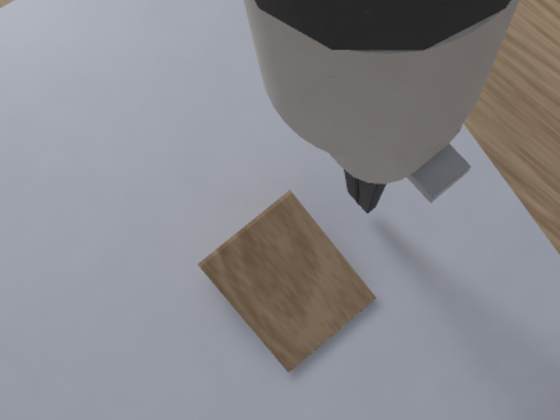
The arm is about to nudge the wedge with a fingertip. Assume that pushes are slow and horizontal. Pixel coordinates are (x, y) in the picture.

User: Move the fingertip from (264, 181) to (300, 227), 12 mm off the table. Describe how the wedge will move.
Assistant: It slides, and turns clockwise by about 25° (seen from above).
